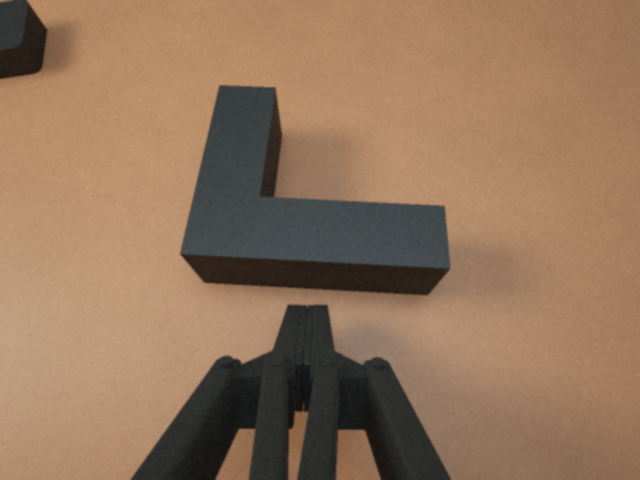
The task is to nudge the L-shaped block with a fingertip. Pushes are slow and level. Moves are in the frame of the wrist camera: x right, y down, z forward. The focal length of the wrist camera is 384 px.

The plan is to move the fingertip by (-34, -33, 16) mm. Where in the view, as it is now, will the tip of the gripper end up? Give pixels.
(233, 244)

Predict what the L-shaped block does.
It slides, and turns clockwise by about 10° (seen from above).

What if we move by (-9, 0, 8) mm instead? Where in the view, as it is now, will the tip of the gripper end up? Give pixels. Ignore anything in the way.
(287, 320)

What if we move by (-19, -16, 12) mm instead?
(265, 282)
